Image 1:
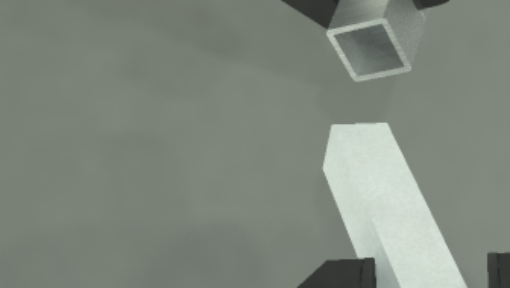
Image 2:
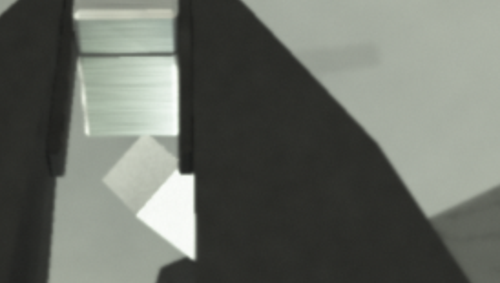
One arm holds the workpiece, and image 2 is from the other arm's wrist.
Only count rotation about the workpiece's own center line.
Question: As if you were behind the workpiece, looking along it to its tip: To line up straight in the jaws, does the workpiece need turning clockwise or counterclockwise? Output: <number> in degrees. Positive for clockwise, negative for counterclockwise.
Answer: -19
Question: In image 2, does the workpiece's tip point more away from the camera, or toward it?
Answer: Toward
